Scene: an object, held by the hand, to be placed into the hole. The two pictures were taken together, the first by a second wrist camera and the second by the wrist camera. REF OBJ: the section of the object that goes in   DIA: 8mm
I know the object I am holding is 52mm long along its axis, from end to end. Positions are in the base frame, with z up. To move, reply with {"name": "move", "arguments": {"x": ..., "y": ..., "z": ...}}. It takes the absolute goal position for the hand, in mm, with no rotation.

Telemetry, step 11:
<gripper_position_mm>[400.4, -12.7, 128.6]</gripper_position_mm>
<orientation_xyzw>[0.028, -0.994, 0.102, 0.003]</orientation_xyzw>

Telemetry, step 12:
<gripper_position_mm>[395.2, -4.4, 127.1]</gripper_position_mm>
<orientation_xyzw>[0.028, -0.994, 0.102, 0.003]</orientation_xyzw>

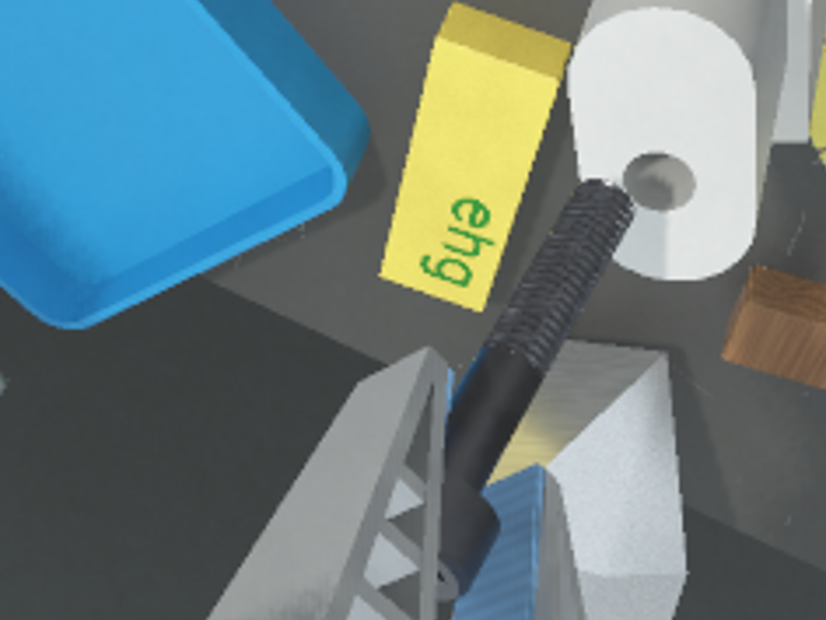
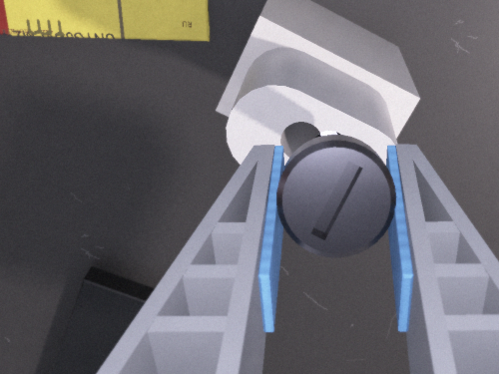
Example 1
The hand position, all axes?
[395.2, -4.4, 127.1]
